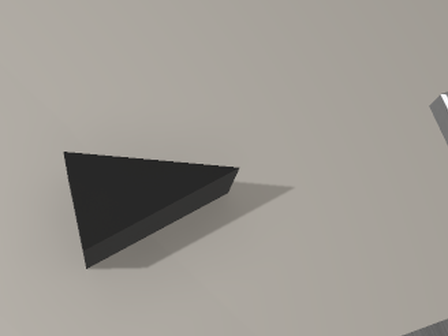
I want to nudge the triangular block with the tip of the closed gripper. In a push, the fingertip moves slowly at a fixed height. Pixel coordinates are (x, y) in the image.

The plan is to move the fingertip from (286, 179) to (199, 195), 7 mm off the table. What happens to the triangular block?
It slides along with almost no turn.
